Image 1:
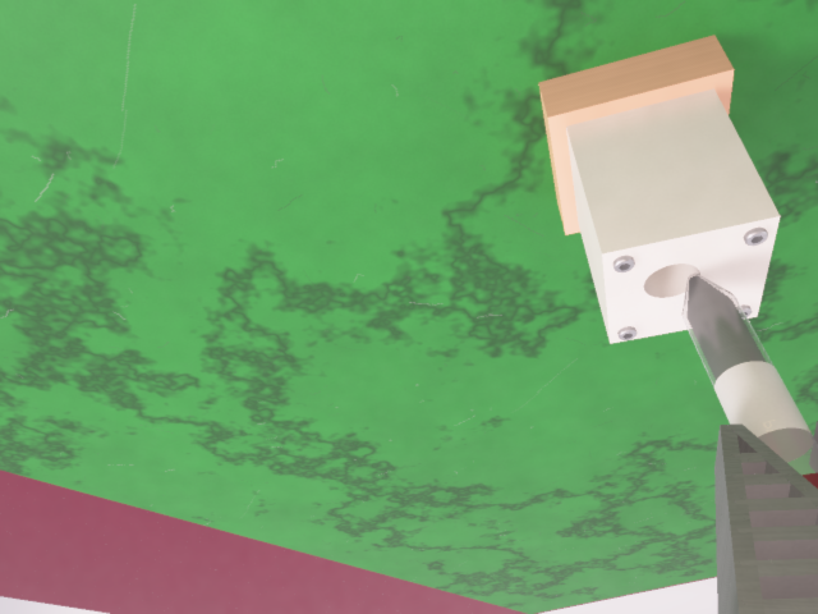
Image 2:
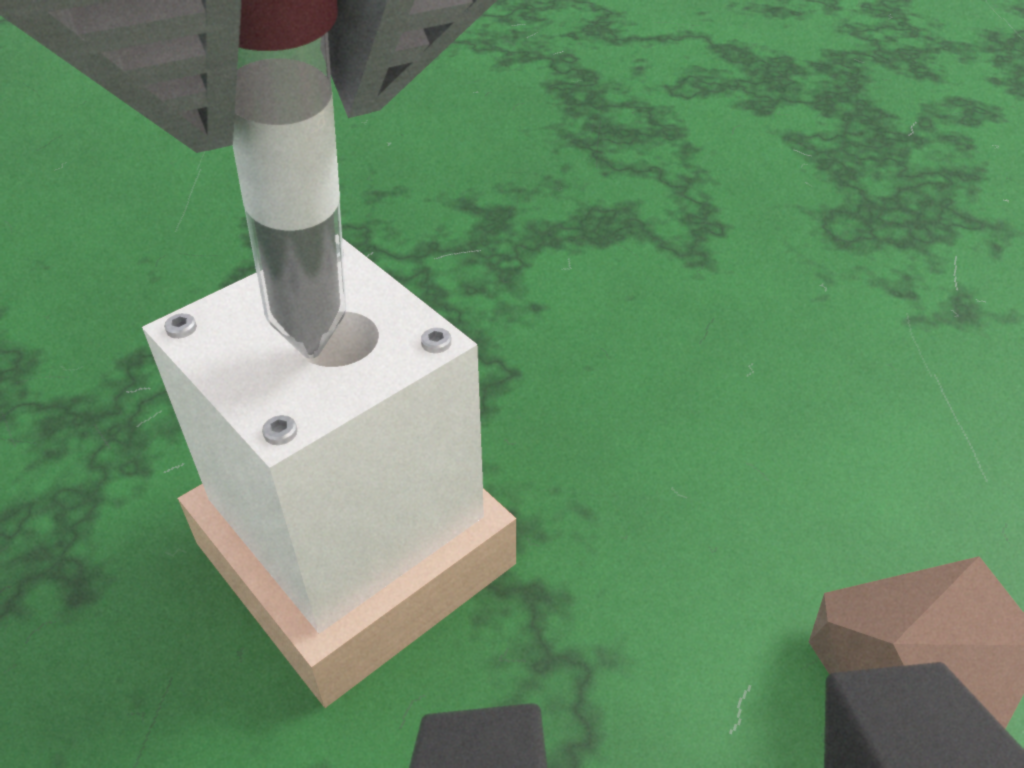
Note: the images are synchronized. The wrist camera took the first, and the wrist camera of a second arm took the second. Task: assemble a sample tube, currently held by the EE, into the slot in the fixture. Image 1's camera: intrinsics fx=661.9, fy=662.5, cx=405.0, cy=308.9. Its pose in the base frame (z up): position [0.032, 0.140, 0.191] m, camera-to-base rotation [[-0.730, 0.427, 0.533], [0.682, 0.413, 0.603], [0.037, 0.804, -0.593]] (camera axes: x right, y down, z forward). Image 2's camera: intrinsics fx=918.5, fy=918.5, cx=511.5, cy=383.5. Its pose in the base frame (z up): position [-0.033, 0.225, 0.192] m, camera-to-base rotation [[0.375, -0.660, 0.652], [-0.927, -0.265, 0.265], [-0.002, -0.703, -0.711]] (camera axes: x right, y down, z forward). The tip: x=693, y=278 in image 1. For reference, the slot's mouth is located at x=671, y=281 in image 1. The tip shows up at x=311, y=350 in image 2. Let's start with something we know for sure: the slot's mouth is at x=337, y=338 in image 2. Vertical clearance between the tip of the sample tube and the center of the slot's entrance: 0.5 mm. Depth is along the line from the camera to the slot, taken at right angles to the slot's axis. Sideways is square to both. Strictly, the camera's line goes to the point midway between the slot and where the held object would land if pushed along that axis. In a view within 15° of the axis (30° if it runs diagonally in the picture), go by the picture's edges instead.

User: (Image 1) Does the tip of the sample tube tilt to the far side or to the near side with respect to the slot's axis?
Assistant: far side
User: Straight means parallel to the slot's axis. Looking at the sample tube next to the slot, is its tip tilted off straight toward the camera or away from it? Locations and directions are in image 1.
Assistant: Its tip is tilted off away from the camera.
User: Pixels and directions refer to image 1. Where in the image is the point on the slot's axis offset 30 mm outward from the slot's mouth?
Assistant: x=703, y=370
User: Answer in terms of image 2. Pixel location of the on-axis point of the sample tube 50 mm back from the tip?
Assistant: x=284, y=138
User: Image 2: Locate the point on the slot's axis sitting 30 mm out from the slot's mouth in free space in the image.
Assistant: x=313, y=206
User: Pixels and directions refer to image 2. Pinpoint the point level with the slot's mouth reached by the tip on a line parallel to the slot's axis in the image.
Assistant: x=311, y=352
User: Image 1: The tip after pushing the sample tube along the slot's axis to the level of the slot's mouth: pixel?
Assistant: x=693, y=276
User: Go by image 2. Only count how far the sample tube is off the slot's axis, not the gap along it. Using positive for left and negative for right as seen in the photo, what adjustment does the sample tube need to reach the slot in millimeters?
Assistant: -5.3 mm
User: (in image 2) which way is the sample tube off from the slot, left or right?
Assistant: left
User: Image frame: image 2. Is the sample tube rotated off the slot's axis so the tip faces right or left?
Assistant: left
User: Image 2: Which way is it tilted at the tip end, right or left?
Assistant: left
